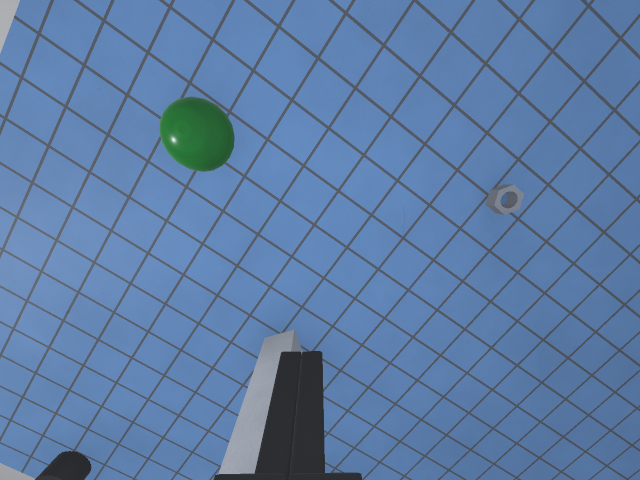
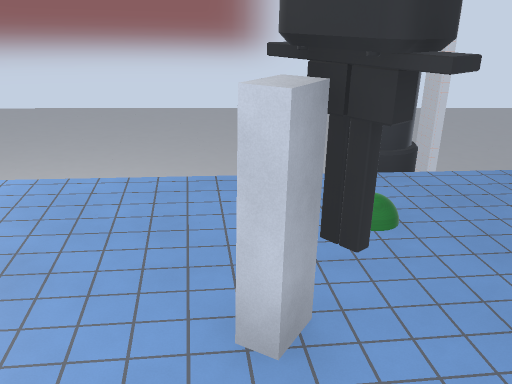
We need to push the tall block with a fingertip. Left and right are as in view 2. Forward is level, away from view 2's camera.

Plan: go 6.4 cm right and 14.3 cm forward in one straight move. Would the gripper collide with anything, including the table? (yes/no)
no
